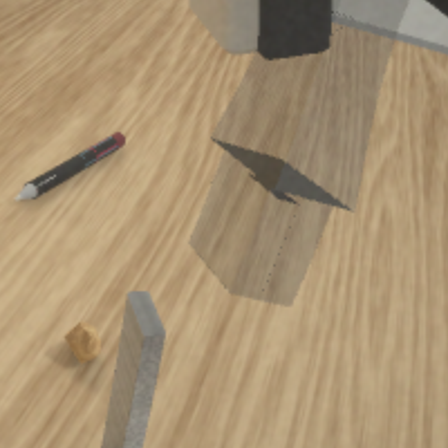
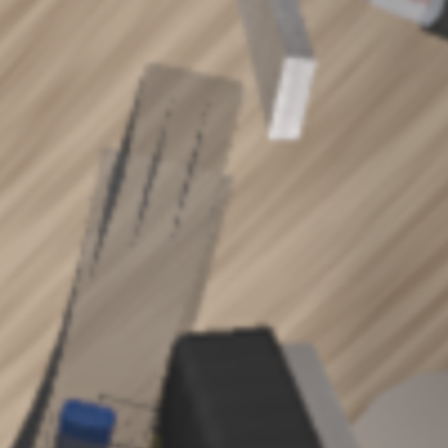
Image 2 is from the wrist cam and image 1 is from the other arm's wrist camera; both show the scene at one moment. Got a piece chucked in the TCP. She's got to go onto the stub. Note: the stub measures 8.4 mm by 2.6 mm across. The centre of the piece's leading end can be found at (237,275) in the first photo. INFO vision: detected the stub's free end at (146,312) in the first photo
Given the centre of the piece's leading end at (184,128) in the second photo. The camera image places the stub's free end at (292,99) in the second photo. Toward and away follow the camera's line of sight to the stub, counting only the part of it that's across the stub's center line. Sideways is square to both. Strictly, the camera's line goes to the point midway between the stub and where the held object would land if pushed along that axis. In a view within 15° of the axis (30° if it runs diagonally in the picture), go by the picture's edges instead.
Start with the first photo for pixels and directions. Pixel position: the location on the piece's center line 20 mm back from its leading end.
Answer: (304,102)

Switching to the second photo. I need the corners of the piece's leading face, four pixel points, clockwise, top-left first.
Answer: (147,57), (246,79), (219,195), (125,173)

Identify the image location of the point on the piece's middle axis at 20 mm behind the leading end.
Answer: (126,321)

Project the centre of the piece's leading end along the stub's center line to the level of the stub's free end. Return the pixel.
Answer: (178,93)

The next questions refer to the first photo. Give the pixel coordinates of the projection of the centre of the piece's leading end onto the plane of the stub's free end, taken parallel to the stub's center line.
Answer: (230,309)

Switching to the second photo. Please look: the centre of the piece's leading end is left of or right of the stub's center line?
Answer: left

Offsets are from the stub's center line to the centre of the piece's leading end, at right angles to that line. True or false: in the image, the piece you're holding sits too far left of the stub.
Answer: True

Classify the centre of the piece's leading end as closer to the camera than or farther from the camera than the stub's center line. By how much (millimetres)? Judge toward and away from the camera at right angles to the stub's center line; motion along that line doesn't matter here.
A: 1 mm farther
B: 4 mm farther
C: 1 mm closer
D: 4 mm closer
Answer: D

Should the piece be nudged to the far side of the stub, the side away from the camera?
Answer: Yes

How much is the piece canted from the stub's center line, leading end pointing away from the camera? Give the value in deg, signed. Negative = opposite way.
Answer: -3

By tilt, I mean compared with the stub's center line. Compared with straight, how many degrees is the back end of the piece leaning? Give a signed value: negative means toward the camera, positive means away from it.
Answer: +3°

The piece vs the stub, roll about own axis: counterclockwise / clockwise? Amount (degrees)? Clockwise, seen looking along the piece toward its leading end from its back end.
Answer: 0 degrees

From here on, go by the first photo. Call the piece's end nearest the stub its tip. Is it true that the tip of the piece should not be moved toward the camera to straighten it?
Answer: Yes
